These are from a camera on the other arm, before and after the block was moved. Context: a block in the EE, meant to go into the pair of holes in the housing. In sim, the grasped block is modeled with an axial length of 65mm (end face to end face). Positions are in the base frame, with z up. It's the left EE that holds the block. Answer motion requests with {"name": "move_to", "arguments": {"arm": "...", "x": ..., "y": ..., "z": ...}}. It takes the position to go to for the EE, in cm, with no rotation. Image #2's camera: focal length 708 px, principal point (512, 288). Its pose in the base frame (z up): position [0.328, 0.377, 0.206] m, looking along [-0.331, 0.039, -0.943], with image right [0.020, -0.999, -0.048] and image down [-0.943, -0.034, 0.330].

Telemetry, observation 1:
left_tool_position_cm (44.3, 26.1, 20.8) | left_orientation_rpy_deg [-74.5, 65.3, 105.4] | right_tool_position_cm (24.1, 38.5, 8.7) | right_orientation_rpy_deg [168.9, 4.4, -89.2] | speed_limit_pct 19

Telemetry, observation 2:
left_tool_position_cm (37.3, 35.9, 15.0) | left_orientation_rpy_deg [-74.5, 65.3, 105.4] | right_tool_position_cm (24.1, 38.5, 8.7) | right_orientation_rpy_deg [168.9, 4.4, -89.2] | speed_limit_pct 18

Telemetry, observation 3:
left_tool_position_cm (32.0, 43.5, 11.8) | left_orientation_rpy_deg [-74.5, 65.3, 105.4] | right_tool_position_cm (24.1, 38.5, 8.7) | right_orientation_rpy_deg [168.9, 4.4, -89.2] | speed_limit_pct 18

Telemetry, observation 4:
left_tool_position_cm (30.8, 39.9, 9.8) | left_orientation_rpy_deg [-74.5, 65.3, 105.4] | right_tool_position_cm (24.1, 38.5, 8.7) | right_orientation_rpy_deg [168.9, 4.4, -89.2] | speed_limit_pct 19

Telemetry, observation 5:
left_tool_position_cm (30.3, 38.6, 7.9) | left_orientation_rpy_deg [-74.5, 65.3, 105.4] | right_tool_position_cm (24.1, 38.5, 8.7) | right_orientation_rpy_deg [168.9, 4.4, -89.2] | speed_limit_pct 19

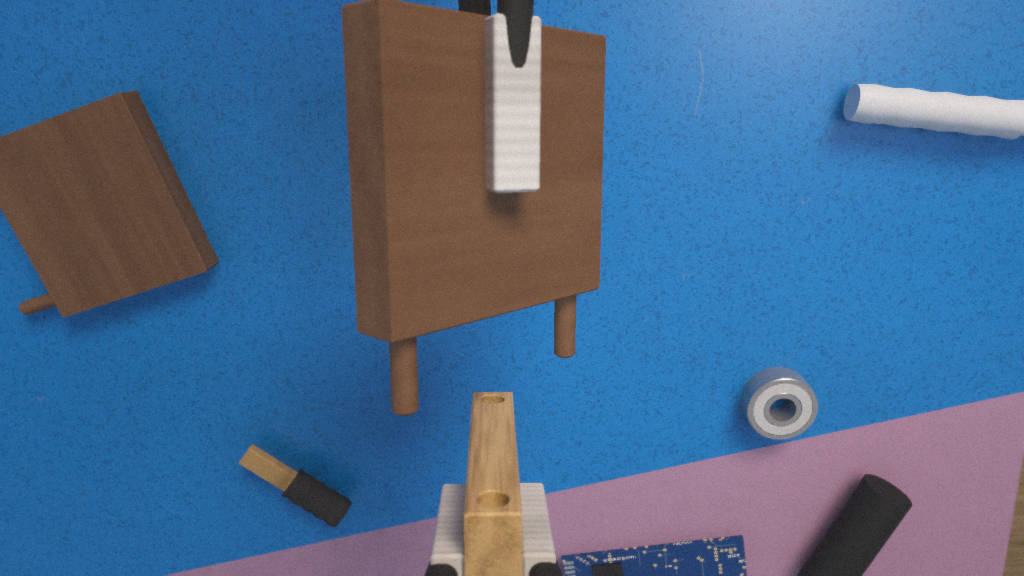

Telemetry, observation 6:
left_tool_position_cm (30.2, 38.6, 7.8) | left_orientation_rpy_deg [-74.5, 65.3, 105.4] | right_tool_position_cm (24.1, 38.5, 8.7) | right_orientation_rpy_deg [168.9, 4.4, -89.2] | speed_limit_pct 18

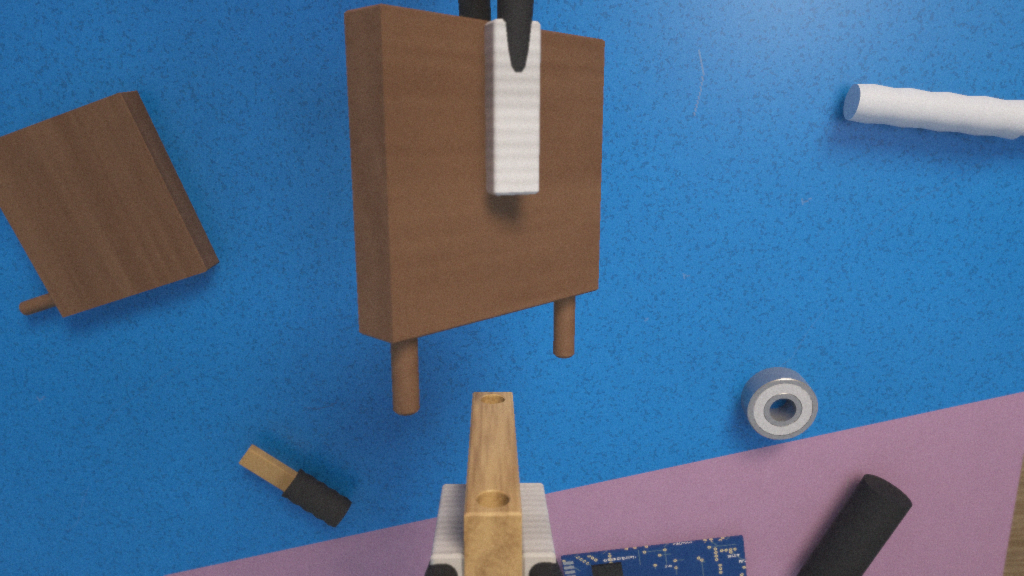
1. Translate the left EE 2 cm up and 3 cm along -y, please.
{"name": "move_to", "arguments": {"arm": "left", "x": 30.2, "y": 35.6, "z": 9.8}}
